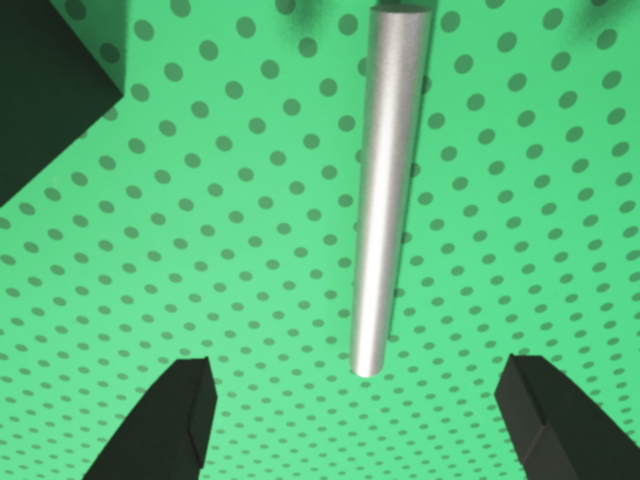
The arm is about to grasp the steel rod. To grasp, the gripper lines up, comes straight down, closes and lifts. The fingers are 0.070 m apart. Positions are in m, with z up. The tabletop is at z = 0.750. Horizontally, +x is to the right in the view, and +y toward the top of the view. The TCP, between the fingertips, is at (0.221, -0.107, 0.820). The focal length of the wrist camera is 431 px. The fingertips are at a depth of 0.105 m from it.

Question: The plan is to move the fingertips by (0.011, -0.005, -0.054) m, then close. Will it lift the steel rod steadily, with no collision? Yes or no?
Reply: No

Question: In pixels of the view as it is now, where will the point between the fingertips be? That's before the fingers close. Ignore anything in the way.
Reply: (376, 254)

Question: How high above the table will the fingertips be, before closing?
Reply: 0.015 m
